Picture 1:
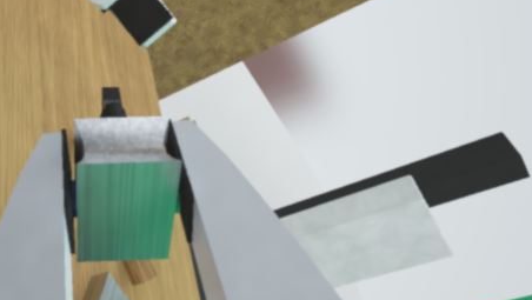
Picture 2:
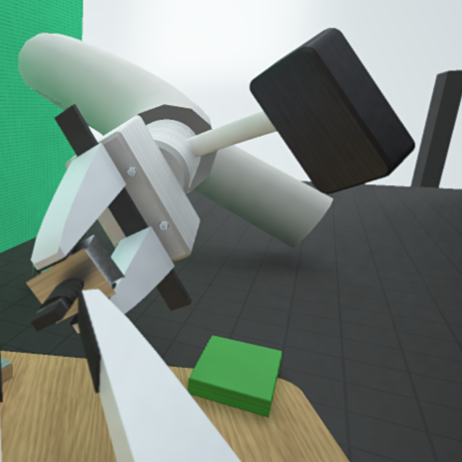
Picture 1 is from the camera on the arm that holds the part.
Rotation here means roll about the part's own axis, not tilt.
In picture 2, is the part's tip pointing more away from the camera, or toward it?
toward
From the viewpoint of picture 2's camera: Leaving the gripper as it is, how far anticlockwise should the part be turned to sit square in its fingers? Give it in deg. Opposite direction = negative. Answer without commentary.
-5
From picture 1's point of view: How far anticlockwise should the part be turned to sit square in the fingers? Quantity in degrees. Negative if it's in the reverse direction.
+5
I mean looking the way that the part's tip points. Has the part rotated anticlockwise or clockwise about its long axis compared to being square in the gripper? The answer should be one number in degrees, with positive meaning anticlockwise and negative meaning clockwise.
-5
